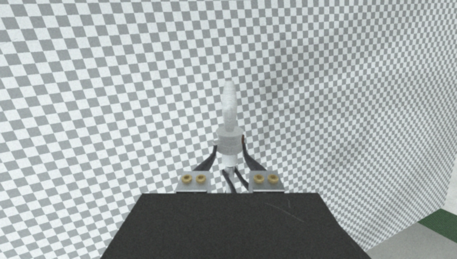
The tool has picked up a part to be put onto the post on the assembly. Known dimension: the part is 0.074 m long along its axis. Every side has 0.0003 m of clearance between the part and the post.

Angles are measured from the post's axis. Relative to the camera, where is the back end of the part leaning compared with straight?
Away from the camera

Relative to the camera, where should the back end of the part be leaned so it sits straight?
Toward the camera

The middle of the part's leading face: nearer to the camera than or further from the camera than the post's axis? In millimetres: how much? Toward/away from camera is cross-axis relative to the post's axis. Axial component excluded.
0 mm

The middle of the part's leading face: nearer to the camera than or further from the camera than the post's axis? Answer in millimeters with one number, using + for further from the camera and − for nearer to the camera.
0
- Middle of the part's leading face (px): [229, 162]
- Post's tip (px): [229, 164]
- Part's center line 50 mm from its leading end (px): [229, 111]
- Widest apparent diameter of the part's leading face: 16 px
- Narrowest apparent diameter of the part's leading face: 9 px
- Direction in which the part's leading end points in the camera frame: [0.00, 0.92, 0.40]
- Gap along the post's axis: 3 mm
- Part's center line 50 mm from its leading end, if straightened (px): [229, 113]
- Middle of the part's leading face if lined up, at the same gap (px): [229, 162]
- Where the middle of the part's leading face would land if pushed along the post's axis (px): [229, 164]
